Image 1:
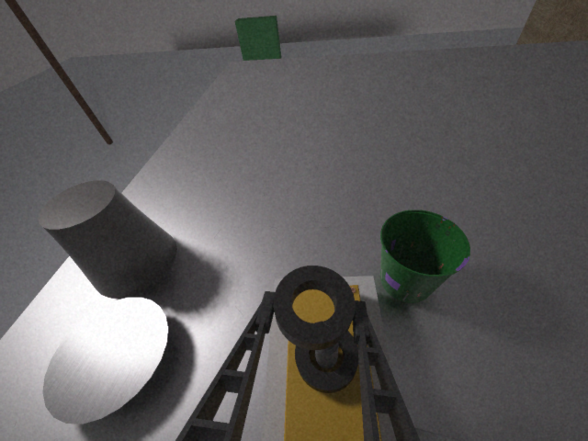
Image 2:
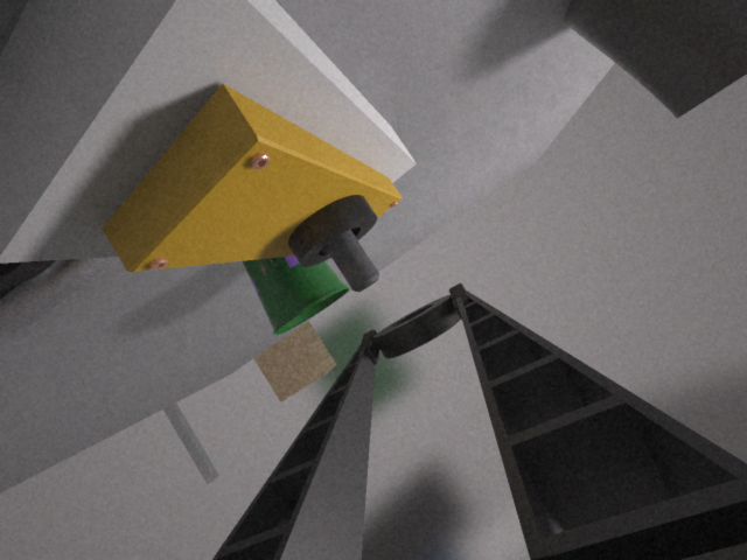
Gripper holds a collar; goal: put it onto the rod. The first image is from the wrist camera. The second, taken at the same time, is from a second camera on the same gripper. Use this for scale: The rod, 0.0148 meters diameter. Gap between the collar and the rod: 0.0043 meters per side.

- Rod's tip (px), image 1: (326, 340)
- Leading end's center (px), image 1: (313, 309)
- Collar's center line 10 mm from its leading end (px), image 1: (313, 301)
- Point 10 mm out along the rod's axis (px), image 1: (326, 334)
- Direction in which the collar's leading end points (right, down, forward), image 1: [0.01, 0.66, 0.76]
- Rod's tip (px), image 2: (368, 285)
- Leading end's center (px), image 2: (411, 315)
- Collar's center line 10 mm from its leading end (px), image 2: (421, 334)
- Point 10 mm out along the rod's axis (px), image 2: (380, 303)
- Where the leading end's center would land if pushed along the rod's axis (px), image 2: (385, 276)
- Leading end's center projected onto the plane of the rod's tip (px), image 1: (314, 324)

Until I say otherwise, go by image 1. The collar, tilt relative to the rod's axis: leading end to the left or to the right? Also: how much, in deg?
4° left

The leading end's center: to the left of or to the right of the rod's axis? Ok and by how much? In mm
6.1 mm left

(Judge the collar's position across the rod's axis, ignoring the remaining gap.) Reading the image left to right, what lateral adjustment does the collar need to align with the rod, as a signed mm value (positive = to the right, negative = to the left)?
+6.1 mm

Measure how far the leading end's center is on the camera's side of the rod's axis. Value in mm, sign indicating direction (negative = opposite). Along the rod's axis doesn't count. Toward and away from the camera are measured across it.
-9.7

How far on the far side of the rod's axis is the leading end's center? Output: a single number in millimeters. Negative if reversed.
+9.7
